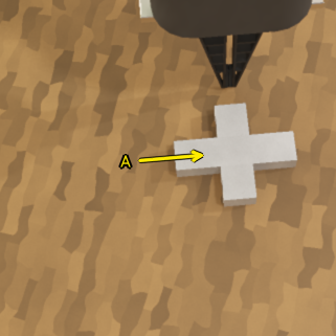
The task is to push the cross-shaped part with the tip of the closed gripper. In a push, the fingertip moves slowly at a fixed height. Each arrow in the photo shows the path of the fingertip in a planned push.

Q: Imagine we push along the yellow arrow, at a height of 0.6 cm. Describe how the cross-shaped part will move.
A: It slides along with almost no turn.
